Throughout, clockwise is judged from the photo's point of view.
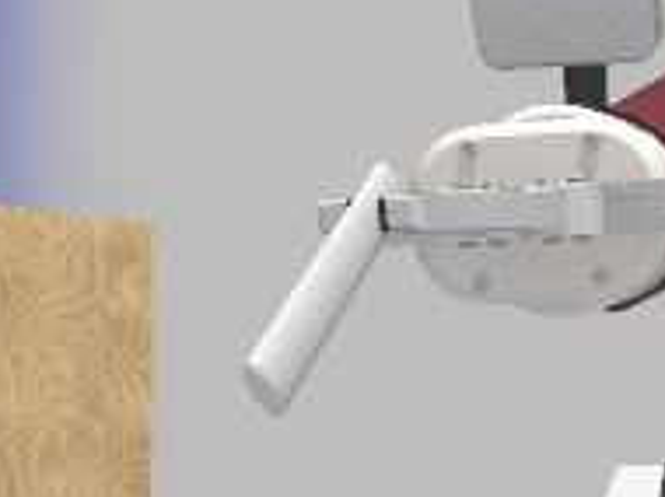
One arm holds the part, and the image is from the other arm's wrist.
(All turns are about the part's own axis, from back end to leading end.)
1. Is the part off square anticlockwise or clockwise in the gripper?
anticlockwise

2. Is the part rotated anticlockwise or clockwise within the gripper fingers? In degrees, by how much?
anticlockwise, 9°
